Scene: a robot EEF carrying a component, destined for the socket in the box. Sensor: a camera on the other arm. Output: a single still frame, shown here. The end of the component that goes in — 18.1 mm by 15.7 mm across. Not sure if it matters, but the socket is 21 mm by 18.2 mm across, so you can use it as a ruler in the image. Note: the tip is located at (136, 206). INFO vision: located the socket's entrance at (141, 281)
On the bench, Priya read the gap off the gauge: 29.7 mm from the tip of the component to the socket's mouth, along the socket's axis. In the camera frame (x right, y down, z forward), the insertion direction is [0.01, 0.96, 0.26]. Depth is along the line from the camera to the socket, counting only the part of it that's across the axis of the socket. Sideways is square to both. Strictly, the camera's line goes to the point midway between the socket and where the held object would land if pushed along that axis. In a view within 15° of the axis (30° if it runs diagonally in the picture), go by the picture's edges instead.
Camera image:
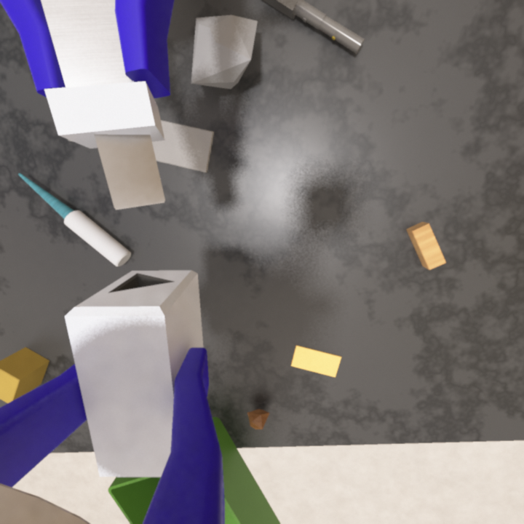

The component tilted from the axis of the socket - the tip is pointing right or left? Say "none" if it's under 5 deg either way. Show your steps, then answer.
Tip at (136, 206)
50 mm back along its center line: (97, 52)
If it were straight, that would be at (116, 50)
The difference has a component of 20.2 px left
At about 3.51 px/mm, that's 20.2 / 3.51 = 5.8 mm
Its back end leans asin(5.8 / 50) = 7° that way, so its tip points right
So: right

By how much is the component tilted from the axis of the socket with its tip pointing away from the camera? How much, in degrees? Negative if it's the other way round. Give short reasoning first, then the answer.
If it were straight, the component would be seen about 87° from end-on
It's seen about 90° from end-on
Its back end leans 90 - 87 = 3° away from the camera, so its tip points toward the camera
So: -3

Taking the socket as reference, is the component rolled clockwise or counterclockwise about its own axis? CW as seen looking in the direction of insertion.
counterclockwise

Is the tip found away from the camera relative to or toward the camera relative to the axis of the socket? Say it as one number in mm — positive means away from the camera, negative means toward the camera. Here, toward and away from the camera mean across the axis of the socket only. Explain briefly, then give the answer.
Tip at (136, 206), socket at (141, 281)
Gap along the axis ≈ 29.7 mm
Pushed straight in, it lands at (146, 281)
Its miss has a component of 0.8 px toward the camera
Scale that way ≈ 0.75 px/mm
Offset = 0.8 / 0.75 = 1.1 mm
So: -1.1

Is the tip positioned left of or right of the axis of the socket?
right

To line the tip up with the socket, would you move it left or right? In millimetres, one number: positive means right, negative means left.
-2.1

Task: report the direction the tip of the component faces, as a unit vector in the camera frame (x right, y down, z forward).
[0.14, 0.96, 0.26]
